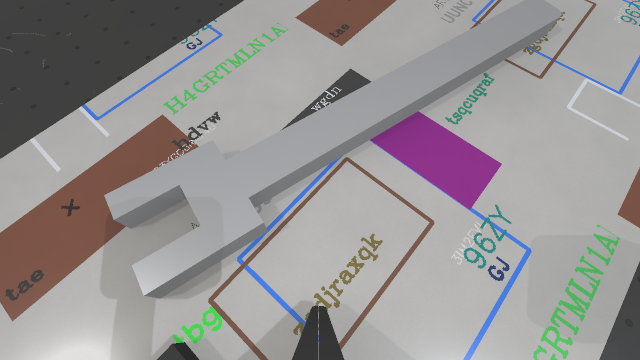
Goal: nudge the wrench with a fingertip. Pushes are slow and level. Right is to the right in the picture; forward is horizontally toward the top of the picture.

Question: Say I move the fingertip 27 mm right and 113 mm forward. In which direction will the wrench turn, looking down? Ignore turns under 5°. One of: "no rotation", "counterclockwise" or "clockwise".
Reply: no rotation
